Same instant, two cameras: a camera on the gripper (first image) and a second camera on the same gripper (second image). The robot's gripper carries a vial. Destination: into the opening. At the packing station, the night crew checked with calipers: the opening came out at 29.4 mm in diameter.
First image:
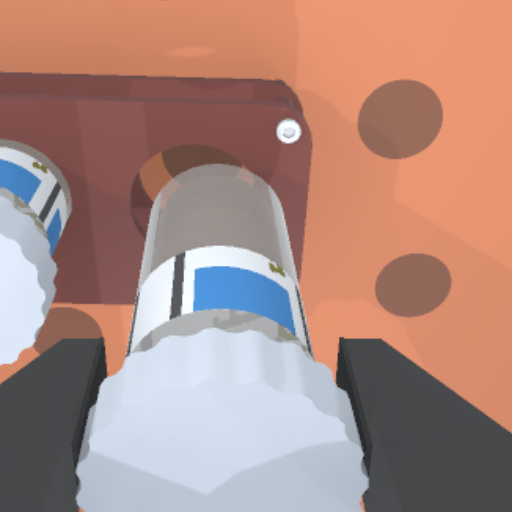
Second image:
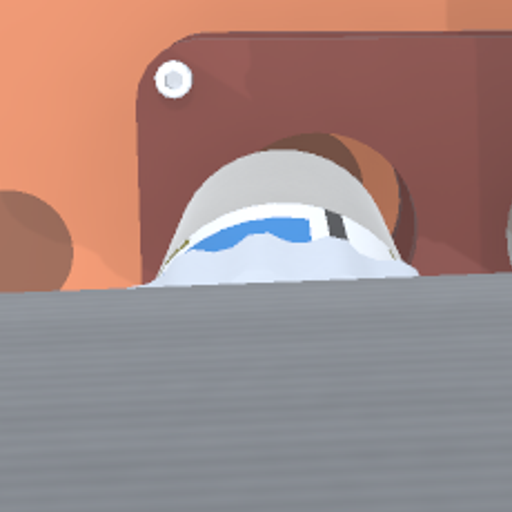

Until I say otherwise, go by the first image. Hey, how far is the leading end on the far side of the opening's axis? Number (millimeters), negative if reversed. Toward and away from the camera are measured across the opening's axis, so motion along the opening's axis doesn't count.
0
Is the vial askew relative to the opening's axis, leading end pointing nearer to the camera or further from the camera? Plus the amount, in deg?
nearer, 1°
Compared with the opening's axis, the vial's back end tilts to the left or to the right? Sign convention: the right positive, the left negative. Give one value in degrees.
+1
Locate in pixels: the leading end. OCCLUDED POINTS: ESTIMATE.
[216, 222]
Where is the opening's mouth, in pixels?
[194, 204]
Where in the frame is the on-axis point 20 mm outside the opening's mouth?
[190, 252]
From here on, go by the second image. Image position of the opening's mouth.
[316, 232]
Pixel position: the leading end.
[282, 252]
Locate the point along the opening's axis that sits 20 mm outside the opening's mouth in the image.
[325, 277]
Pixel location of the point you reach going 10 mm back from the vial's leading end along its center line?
[282, 274]
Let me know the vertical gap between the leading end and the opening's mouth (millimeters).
8 mm
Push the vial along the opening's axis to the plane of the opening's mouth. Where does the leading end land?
[281, 235]
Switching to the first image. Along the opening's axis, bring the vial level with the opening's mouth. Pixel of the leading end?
[217, 203]
